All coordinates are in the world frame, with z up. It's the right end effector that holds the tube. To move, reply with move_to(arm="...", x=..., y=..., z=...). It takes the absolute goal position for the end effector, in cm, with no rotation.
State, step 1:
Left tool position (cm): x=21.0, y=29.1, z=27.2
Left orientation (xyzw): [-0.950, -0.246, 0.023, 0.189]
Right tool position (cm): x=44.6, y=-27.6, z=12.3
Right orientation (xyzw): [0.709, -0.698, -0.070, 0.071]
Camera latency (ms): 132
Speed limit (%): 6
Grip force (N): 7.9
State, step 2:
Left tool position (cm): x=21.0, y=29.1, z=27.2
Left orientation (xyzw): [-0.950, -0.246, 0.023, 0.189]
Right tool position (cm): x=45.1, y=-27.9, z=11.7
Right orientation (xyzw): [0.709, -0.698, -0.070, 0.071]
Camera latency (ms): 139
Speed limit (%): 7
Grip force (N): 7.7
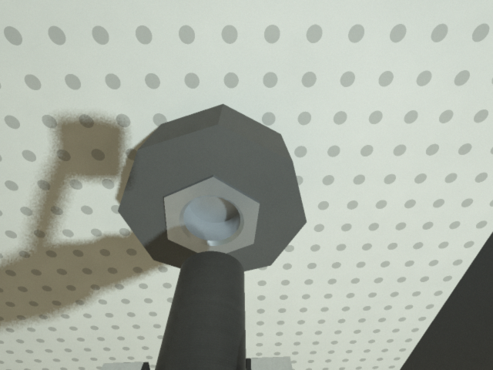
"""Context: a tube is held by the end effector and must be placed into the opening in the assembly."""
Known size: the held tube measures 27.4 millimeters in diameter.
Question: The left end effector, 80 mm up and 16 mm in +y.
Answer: move_to(arm="left", x=21.0, y=30.7, z=35.2)
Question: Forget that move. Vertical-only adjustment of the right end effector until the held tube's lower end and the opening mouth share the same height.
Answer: move_to(arm="right", x=45.1, y=-27.9, z=8.1)
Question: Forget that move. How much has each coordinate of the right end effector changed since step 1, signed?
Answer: x=0.5, y=-0.3, z=-0.6
